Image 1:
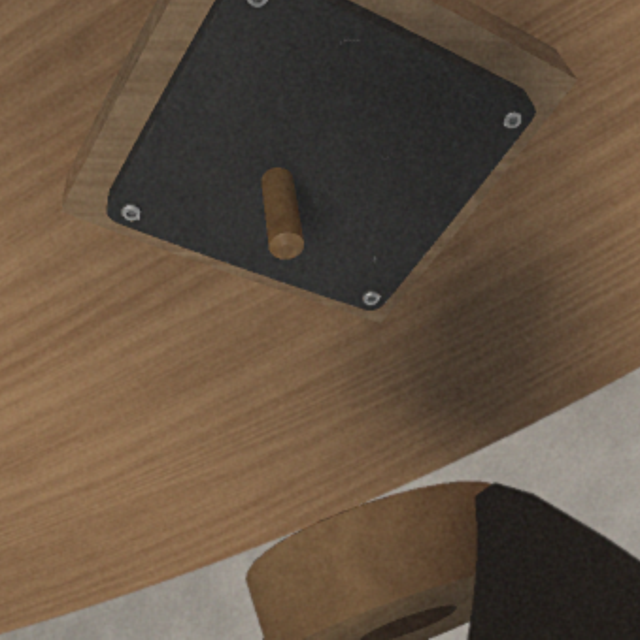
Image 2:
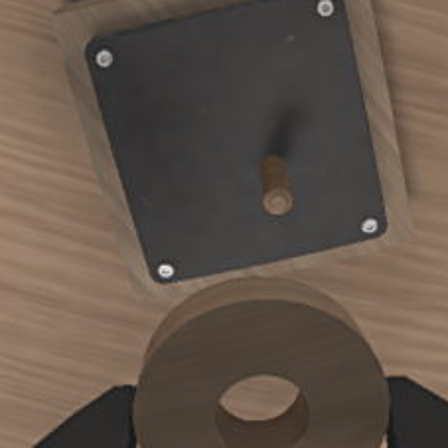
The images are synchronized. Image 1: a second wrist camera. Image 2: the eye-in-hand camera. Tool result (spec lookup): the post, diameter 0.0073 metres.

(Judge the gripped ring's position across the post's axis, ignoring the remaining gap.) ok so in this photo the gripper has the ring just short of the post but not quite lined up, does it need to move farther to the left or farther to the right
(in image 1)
farther to the left
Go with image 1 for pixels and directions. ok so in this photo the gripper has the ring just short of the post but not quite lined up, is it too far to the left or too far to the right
too far to the right
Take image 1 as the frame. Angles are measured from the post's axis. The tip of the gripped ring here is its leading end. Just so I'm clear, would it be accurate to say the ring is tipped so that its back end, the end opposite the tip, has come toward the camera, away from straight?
No
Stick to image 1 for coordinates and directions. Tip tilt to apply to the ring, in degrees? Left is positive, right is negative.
-8.8°
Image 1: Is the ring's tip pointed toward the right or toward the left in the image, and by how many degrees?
Toward the left, 8.8°
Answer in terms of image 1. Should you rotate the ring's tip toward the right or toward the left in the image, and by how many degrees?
Toward the right, 8.8°
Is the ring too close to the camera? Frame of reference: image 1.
Yes.
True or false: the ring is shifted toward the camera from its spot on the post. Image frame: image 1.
True
